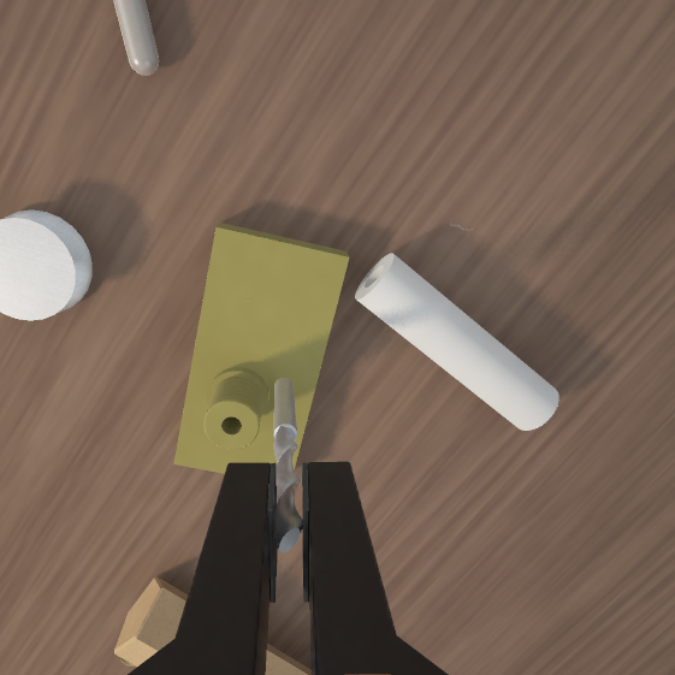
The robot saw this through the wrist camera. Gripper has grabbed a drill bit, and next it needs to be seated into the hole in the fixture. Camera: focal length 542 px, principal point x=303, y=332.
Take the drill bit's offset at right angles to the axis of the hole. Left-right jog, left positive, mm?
14 mm
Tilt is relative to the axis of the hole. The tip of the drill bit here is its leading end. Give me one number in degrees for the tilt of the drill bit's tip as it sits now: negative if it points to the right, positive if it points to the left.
+2°
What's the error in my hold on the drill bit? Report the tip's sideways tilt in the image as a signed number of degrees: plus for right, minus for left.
-2°
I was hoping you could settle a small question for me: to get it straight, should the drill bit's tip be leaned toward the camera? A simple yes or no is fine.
Yes
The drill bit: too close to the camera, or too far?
Too close
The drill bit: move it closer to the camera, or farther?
Farther
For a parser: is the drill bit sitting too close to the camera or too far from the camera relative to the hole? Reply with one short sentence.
It is too close to the camera.
